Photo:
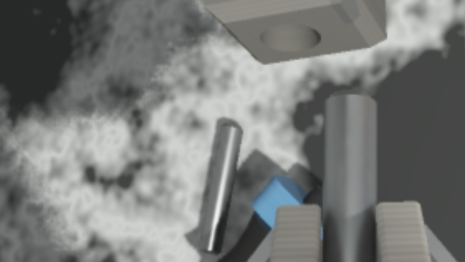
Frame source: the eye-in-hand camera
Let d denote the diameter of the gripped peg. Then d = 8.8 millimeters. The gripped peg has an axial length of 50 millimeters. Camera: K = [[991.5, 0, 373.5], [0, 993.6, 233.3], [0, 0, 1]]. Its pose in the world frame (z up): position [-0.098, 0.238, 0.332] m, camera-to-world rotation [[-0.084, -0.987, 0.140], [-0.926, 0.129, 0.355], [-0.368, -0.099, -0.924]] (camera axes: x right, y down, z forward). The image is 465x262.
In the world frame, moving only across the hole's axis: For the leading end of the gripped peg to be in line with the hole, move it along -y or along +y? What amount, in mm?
8 mm +y
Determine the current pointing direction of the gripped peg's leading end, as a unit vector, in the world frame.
[0.99, -0.05, -0.10]
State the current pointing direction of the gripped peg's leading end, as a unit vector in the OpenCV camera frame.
[0.00, -0.98, 0.21]
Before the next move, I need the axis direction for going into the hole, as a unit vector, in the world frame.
[0.99, 0.00, -0.13]
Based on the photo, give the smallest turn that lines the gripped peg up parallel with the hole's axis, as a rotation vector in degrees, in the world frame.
[0, 2, 3]
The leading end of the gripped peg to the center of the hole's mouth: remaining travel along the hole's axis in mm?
10 mm
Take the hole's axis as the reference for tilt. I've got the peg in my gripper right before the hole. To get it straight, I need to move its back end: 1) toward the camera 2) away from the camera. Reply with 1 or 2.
1
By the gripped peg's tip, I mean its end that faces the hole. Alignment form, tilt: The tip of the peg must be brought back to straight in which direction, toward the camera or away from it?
The tip must be brought back 3° away from the camera.
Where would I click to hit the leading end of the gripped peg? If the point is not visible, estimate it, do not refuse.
x=350, y=95
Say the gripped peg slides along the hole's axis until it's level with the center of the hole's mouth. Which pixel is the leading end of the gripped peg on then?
x=348, y=43
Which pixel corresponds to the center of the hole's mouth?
x=290, y=38
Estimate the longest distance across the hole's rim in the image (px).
61
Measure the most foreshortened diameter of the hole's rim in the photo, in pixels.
28
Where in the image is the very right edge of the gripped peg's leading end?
x=367, y=95
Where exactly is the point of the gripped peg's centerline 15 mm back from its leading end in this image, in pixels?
x=349, y=182
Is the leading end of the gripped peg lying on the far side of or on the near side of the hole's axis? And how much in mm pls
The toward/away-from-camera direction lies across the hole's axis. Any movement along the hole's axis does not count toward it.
2 mm to the far side
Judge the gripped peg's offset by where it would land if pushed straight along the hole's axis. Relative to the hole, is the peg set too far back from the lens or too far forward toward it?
Too far back from the lens, 2 mm.
